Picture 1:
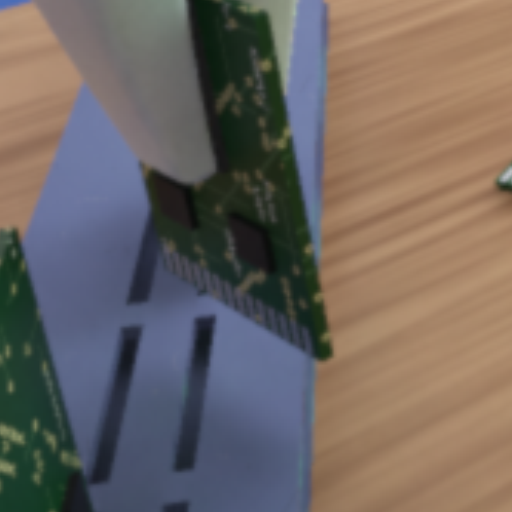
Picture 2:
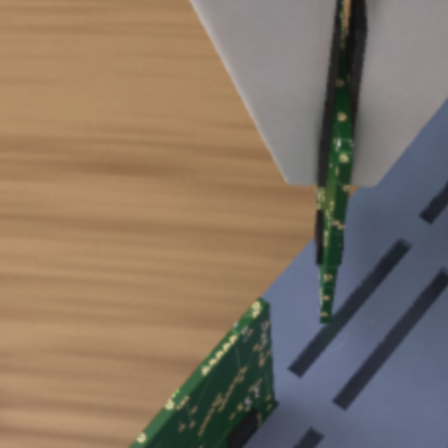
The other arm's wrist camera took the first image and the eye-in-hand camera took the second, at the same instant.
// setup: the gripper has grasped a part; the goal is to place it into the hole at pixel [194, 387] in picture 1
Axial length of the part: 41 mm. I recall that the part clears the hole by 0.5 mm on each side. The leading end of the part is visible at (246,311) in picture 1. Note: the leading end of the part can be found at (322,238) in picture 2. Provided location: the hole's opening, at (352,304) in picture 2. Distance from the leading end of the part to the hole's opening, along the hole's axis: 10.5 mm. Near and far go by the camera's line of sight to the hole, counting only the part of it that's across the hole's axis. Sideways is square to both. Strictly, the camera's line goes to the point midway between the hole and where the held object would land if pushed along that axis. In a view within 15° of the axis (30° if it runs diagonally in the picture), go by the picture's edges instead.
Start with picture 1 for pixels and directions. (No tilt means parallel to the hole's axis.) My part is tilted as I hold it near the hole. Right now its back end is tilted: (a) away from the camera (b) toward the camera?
b

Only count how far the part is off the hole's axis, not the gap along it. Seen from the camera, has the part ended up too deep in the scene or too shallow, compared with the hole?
Too shallow

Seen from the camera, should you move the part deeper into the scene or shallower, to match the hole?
Deeper

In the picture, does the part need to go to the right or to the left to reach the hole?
It needs to go to the left.

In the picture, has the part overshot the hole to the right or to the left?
It has overshot to the right.

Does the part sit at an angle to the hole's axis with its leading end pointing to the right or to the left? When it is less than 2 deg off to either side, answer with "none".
none

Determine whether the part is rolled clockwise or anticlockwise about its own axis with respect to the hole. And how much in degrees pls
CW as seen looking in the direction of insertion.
39 deg anticlockwise

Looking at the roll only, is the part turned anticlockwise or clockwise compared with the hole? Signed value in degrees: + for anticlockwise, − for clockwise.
39
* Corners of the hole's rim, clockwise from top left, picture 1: (193,317), (216,314), (194,469), (167,473)
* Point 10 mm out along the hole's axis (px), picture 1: (178,315)
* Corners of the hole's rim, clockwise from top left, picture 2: (400,236), (413,245), (300,378), (286,368)
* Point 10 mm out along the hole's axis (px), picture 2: (355,275)
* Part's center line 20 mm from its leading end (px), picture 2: (330,163)
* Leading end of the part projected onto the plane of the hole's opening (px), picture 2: (320,270)
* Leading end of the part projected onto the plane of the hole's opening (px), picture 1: (261,387)
